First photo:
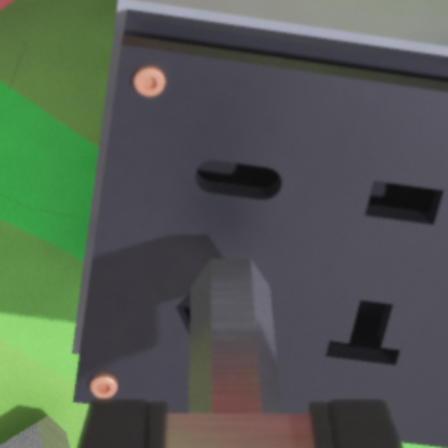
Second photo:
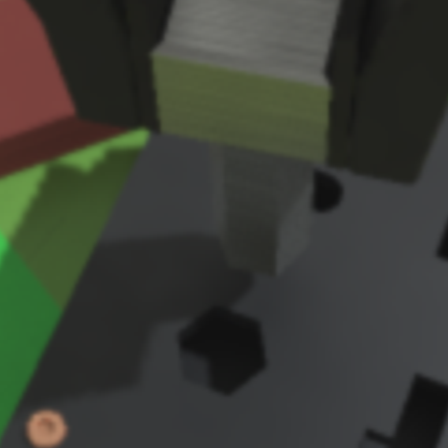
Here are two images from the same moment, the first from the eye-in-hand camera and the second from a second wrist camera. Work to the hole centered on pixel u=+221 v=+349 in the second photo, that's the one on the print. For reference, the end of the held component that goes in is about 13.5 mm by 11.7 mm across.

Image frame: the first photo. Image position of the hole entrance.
(212, 311)

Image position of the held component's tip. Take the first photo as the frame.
(230, 287)

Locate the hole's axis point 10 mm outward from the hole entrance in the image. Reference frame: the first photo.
(213, 344)

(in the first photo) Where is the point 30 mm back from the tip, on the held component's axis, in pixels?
(234, 403)

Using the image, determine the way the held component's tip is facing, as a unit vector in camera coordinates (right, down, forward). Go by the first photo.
[0.00, -0.45, 0.89]

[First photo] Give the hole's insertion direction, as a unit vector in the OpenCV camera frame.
[0.00, -0.45, 0.89]

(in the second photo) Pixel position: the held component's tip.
(262, 233)

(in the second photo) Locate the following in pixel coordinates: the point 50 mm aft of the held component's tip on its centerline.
(260, 46)

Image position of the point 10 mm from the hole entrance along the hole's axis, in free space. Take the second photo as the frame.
(220, 323)

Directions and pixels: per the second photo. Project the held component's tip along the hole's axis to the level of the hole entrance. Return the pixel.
(262, 267)

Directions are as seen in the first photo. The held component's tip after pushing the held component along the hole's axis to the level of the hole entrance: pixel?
(228, 250)

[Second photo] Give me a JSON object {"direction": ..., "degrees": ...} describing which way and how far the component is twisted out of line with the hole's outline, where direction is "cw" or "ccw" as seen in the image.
{"direction": "ccw", "degrees": 9}

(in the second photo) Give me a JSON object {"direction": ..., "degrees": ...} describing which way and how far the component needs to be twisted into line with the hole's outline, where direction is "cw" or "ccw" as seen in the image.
{"direction": "cw", "degrees": 9}

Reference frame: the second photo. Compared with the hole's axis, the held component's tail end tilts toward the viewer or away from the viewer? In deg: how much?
0°

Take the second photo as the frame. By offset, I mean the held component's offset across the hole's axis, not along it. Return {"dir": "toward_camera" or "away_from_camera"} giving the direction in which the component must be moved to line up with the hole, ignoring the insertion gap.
{"dir": "toward_camera"}

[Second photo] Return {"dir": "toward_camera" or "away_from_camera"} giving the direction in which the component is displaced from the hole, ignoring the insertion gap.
{"dir": "away_from_camera"}

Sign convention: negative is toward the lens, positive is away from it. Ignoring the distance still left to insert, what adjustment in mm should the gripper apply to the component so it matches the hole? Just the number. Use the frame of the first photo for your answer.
13.4
